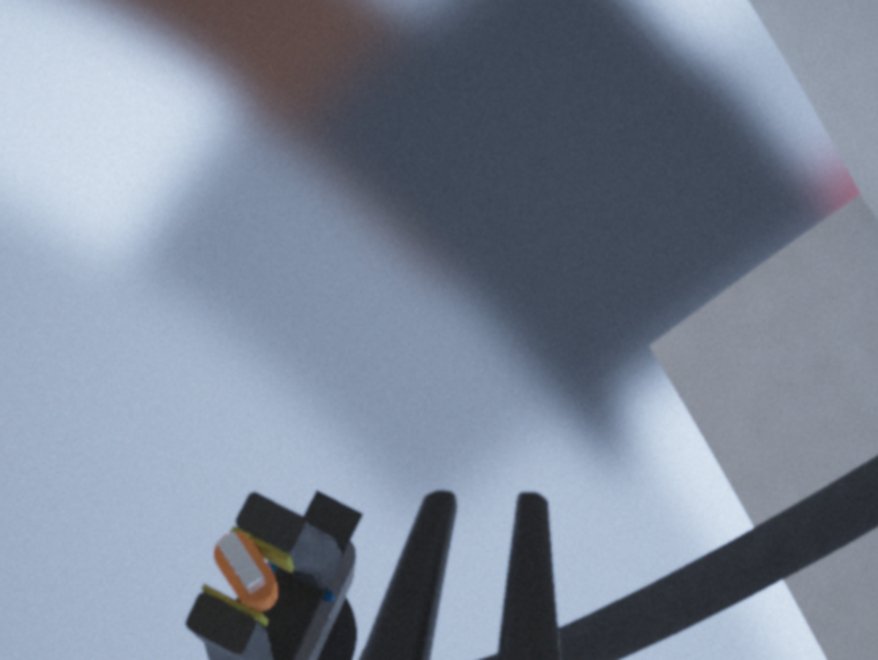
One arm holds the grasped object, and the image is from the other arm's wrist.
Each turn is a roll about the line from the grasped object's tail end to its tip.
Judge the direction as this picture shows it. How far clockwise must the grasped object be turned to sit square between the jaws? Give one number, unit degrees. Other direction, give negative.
-29
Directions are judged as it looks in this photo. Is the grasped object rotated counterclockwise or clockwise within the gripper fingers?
Clockwise
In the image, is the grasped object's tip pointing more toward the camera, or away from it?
Toward
